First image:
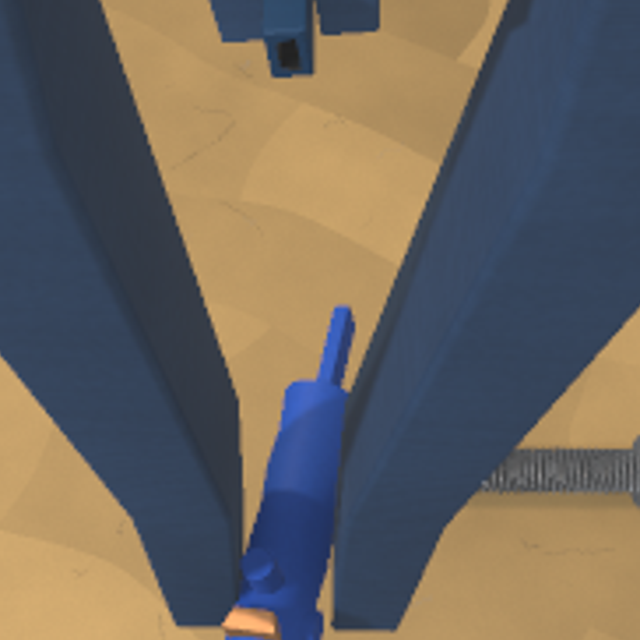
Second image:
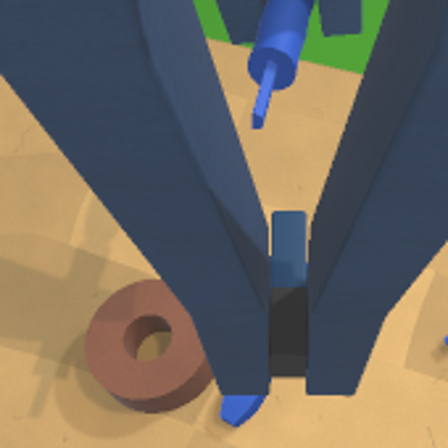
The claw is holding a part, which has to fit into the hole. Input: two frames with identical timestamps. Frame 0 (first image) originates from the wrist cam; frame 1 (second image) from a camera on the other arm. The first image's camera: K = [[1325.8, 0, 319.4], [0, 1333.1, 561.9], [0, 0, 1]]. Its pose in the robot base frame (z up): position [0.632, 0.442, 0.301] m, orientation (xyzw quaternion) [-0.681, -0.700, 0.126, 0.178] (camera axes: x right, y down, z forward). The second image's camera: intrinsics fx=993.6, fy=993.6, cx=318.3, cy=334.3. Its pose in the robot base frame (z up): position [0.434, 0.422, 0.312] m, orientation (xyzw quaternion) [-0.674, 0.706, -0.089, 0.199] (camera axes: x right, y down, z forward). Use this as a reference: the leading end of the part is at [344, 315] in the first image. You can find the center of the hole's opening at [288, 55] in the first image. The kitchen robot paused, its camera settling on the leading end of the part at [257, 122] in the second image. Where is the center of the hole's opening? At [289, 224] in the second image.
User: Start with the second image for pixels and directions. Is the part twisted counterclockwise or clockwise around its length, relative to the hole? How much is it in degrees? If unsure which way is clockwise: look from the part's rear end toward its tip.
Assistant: Can't tell exactly from this view: somewhere between 15 degrees clockwise and 13 degrees counterclockwise. I'd look again from closer, or from another side.
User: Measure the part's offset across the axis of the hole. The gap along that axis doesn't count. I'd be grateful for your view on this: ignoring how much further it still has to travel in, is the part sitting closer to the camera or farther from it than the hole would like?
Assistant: farther
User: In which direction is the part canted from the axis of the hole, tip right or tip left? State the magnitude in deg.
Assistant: 11 degrees left
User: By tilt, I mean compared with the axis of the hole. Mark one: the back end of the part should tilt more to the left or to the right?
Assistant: left
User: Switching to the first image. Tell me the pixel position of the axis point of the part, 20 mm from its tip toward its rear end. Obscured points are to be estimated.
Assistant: [309, 464]
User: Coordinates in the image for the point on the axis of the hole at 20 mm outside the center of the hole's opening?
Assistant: [284, 193]
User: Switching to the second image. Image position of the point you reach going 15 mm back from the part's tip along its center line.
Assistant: [274, 57]
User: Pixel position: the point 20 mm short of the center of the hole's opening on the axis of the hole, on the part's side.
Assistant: [289, 119]
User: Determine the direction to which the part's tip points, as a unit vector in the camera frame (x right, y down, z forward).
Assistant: [-0.19, 0.88, -0.44]
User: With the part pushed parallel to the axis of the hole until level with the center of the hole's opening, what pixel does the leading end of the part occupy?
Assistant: [253, 263]
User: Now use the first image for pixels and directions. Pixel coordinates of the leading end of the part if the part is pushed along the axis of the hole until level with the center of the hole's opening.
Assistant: [346, 121]
